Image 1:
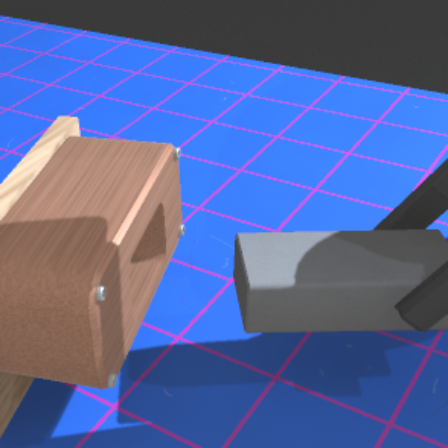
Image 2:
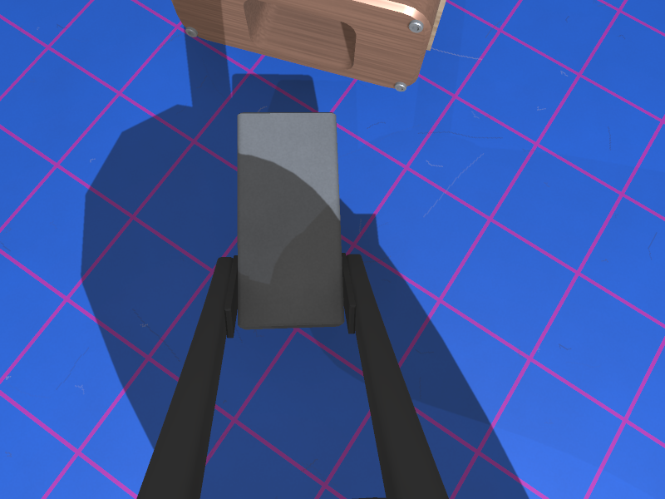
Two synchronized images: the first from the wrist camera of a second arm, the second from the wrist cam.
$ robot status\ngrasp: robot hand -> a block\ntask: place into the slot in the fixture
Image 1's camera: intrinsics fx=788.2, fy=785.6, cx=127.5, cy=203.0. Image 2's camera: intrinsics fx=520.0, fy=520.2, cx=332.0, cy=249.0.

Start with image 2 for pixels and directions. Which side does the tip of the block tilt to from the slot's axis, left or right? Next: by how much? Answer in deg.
left, 18.4°

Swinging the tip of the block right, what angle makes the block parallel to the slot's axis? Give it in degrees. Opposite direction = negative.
18.4

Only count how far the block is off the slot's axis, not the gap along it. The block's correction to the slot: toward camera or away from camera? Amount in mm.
Toward camera, 6.4 mm.

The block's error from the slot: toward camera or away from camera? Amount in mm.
Away from camera, 6.4 mm.

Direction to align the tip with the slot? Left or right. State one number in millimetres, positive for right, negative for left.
-5.9
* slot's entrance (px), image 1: [149, 260]
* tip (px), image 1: [239, 281]
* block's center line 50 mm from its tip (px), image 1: [381, 278]
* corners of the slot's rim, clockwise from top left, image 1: [162, 196], [167, 257], [134, 328], [127, 263]
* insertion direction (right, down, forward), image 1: [-0.95, -0.10, 0.30]
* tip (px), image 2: [287, 124]
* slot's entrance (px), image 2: [300, 36]
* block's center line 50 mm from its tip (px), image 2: [290, 257]
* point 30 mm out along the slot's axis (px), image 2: [276, 106]
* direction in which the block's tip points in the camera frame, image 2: [-0.04, -0.98, 0.19]
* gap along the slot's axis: 31.8 mm
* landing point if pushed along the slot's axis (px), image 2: [311, 52]
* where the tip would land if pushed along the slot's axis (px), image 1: [153, 270]

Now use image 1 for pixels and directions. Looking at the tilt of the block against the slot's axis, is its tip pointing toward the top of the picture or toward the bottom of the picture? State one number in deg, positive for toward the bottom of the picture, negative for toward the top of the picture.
8.4

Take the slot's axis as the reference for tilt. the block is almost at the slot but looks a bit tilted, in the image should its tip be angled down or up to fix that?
its tip should be angled up.
